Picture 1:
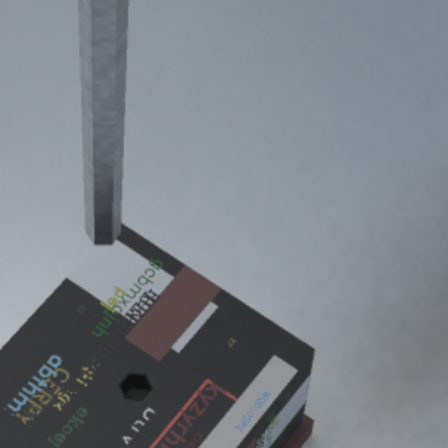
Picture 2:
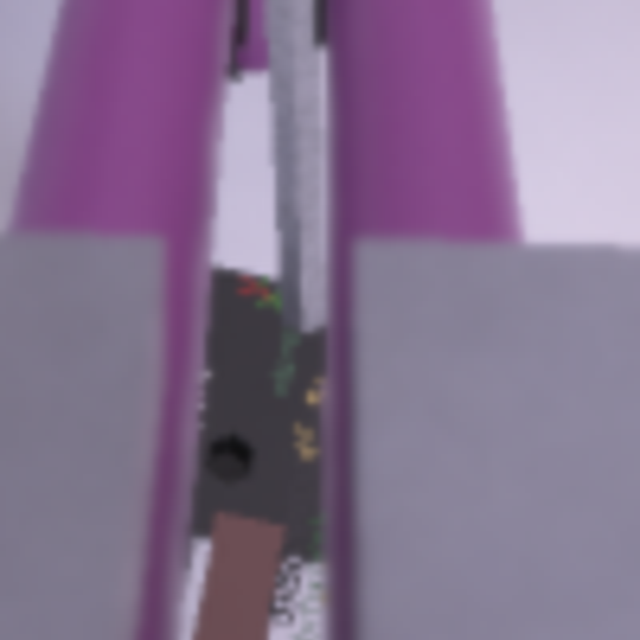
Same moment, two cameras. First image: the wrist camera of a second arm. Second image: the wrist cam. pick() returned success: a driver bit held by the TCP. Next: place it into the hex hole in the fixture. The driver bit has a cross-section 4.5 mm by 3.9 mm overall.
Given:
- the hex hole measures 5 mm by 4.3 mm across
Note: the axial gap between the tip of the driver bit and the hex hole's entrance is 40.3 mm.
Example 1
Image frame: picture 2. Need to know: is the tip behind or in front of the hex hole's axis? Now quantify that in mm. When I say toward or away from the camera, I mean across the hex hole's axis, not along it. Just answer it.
in front, 0.2 mm
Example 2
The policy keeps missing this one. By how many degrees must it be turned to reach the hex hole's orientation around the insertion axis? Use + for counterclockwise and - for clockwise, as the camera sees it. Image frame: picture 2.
-9°
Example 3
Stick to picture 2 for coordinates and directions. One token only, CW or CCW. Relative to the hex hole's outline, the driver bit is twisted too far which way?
CCW
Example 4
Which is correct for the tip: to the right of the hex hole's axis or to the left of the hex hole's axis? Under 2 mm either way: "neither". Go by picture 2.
right
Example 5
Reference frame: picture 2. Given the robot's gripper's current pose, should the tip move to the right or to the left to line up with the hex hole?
left
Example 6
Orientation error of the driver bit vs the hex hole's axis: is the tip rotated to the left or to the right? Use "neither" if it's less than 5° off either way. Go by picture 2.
right
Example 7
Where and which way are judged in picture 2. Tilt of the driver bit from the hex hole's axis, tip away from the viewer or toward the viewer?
toward
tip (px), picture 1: (103, 232)
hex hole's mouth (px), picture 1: (135, 386)
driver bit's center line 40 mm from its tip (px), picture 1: (103, 52)
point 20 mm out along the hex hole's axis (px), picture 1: (127, 324)
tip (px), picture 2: (303, 312)
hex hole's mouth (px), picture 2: (230, 457)
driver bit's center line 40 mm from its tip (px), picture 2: (294, 60)
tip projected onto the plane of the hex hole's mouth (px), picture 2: (256, 468)
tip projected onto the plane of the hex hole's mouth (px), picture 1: (123, 374)
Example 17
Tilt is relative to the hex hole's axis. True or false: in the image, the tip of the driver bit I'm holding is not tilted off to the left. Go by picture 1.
False
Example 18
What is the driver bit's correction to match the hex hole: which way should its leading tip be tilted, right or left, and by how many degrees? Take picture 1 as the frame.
Right, 4 degrees
